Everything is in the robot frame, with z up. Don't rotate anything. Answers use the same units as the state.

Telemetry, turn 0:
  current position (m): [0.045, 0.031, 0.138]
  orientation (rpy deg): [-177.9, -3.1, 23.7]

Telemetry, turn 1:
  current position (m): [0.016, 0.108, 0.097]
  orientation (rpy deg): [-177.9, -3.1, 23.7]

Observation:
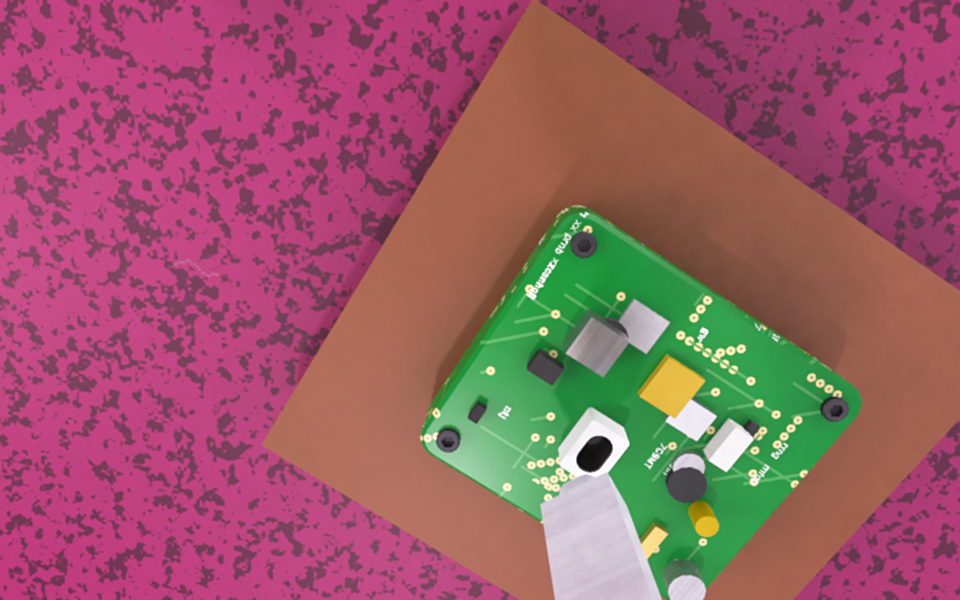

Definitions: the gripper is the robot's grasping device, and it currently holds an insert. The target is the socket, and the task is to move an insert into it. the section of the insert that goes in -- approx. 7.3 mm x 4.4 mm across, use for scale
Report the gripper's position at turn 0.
[0.045, 0.031, 0.138]

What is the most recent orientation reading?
[-177.9, -3.1, 23.7]

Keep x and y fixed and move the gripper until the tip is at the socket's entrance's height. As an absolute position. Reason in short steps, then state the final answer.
Now at [0.016, 0.108, 0.097]
Move by [0.000, 0.000, -0.008]
x: 0.016 + 0.000 = 0.016
y: 0.108 + 0.000 = 0.108
z: 0.097 - 0.008 = 0.089
Answer: [0.016, 0.108, 0.089]
